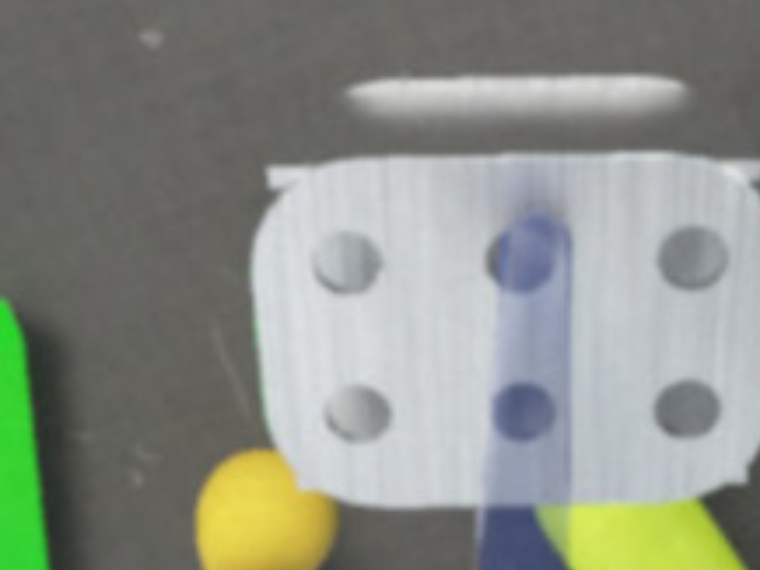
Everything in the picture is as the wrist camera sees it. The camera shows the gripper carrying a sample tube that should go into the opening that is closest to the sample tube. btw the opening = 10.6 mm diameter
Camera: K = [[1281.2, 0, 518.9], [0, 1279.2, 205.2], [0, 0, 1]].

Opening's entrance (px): (520, 261)
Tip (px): (537, 237)
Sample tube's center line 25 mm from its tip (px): (532, 346)
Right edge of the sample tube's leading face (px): (568, 237)
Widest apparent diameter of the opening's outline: 71 px
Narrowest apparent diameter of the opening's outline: 65 px
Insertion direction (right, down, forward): [0.00, -0.36, 0.93]
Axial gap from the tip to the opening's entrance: 1.1 mm
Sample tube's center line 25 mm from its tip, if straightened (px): (540, 312)
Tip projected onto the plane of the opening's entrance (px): (537, 234)
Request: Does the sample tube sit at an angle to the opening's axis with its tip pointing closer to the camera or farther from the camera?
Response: Closer
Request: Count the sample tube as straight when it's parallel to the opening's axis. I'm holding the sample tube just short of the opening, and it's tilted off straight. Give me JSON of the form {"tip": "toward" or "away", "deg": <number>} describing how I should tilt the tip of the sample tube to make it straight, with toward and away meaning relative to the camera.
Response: {"tip": "away", "deg": 12}
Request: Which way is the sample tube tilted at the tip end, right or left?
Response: Right
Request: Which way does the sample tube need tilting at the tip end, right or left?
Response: Left
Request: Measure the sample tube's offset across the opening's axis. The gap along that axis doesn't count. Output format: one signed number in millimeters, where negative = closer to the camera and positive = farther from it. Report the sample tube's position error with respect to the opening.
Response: -4.2
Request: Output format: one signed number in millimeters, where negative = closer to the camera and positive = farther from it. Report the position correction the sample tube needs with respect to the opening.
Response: 4.2
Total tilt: 12°
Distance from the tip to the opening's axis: 5.0 mm
